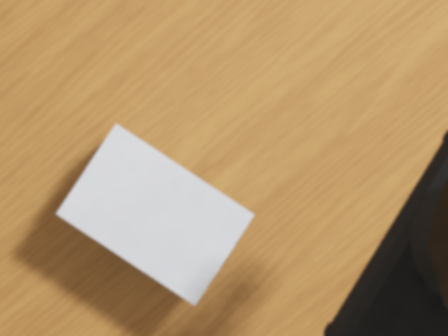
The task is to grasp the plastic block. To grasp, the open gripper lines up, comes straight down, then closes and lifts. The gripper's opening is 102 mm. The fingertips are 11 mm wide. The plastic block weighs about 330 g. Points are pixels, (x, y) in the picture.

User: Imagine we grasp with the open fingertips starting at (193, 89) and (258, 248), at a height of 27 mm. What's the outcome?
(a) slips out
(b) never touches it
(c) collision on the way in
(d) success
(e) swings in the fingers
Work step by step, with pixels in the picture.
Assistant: Way in: clear.
The fingers overlap it by 38 mm from their tips.
They meet a corner or a slope.
That's too steep for friction to hold.
Answer: a
